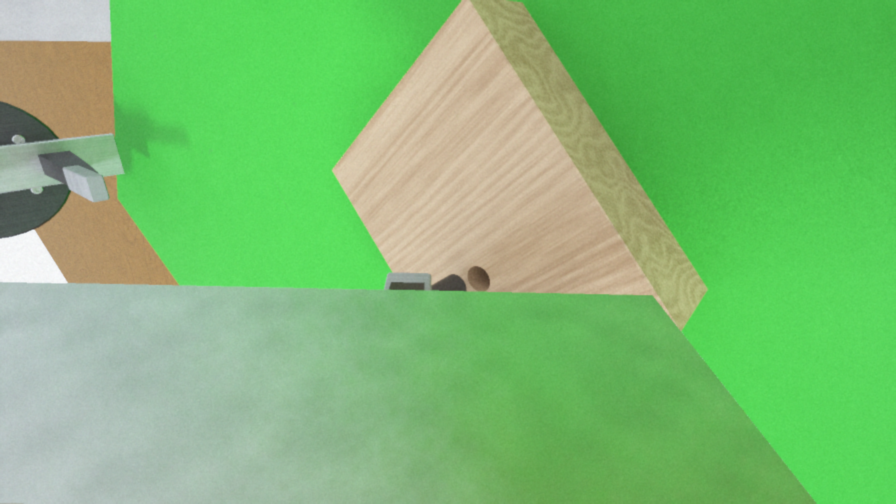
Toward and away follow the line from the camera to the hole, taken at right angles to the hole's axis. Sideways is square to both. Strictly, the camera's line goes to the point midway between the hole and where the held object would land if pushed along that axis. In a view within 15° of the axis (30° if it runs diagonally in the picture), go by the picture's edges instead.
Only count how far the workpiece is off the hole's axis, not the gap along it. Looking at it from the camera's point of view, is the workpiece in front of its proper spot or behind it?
behind
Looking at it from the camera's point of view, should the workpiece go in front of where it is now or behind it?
front
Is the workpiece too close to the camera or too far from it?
Too far
